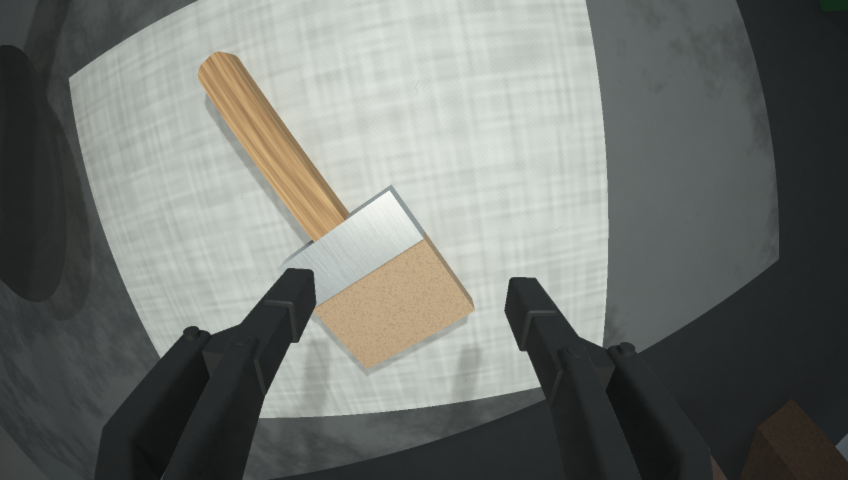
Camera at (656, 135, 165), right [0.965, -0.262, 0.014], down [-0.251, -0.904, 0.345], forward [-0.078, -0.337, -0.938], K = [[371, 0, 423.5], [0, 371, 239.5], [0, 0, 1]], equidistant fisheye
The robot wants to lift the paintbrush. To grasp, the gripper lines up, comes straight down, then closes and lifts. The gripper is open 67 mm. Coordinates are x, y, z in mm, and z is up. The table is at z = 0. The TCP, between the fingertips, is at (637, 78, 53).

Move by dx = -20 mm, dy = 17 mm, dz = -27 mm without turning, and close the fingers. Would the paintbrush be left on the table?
Yes.

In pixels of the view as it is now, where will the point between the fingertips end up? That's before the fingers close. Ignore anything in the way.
(351, 237)

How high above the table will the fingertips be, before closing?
26 mm

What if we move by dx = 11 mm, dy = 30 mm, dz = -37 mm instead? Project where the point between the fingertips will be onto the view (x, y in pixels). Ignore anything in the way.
(419, 179)

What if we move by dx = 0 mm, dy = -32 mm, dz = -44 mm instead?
(430, 305)
